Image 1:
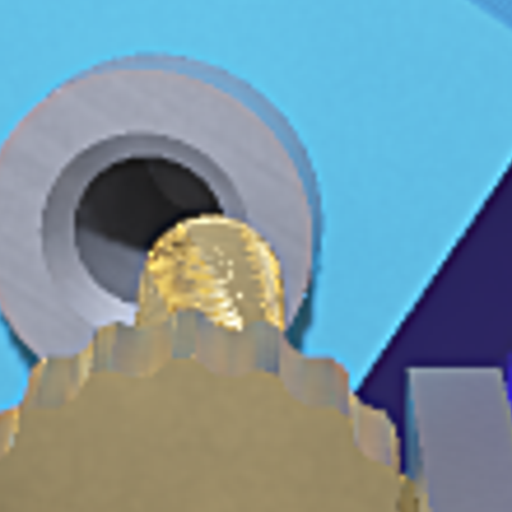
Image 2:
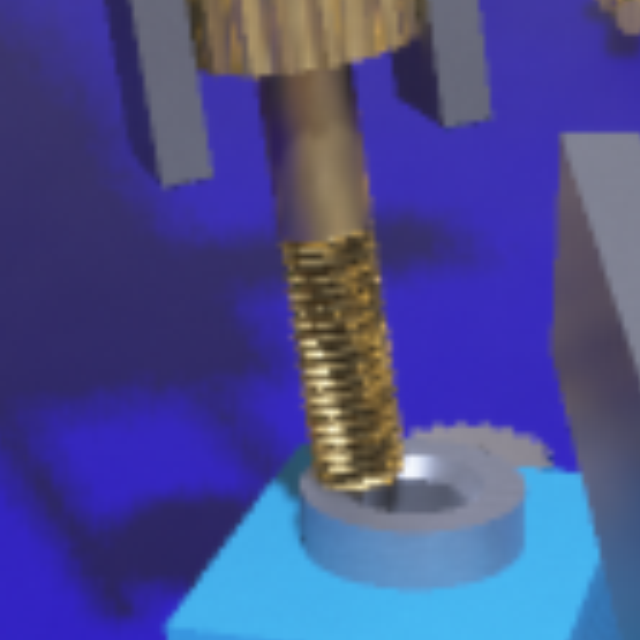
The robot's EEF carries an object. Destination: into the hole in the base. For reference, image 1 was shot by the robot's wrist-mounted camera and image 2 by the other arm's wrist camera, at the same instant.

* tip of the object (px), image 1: [212, 283]
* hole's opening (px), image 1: [145, 238]
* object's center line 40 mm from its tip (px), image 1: [195, 488]
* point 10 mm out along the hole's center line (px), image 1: [119, 272]
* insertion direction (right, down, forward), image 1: [0.12, -0.34, 0.93]
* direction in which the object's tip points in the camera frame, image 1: [0.00, -0.38, 0.92]
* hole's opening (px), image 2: [413, 483]
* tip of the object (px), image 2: [360, 472]
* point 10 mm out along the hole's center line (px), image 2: [413, 394]
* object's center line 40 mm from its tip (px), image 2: [308, 103]
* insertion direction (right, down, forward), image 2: [0.01, 0.94, 0.34]
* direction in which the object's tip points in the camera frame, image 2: [0.13, 0.93, 0.33]
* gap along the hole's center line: 0.7 mm
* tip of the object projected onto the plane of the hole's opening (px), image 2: [360, 478]
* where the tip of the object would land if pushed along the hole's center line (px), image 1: [214, 281]
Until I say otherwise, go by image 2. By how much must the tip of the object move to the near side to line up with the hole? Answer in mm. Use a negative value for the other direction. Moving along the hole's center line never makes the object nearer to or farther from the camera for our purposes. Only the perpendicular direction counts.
+1.2
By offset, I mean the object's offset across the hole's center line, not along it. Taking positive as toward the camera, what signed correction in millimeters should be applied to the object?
+1.2 mm
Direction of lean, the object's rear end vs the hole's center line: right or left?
left
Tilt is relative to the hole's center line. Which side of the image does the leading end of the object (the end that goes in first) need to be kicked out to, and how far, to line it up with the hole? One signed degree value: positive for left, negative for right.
7.2°
